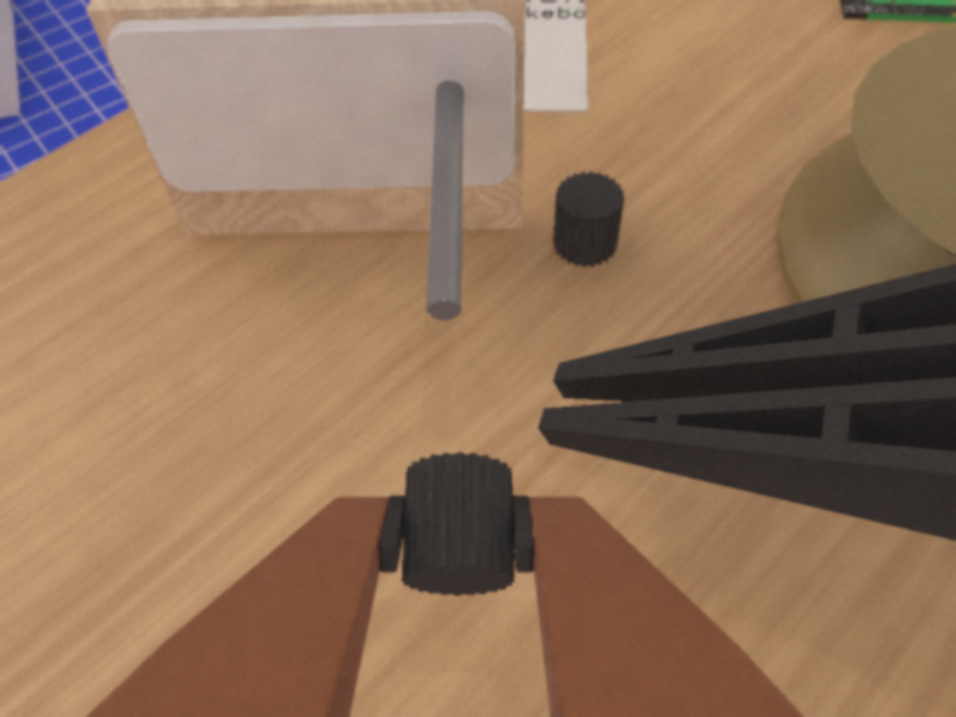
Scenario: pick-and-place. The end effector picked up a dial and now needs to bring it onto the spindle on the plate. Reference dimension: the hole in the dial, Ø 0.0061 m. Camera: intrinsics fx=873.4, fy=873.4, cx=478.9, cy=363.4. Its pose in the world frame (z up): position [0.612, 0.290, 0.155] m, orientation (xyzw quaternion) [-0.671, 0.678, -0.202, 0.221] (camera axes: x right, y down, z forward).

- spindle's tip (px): [443, 310]
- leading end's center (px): [459, 472]
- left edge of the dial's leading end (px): [410, 472]
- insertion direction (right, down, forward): [0.00, -0.82, 0.57]
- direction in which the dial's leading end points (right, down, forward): [0.00, -0.88, 0.48]
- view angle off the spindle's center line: 51.8°
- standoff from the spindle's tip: 29.7 mm
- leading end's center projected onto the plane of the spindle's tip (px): [461, 310]
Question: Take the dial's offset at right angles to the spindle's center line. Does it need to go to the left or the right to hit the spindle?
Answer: left
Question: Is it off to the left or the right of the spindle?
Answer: right
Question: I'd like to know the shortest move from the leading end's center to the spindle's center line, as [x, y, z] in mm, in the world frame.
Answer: [0.0, 2.9, 0.1]
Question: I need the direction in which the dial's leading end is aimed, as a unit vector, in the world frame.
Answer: [0.99, 0.00, 0.10]
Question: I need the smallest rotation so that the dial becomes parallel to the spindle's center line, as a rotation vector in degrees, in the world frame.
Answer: [0, 6, 0]
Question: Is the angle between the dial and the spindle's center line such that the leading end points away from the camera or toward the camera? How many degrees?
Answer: 5.9° toward
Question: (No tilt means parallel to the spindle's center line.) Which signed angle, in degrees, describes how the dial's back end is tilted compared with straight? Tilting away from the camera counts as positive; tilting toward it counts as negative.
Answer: +5.9°
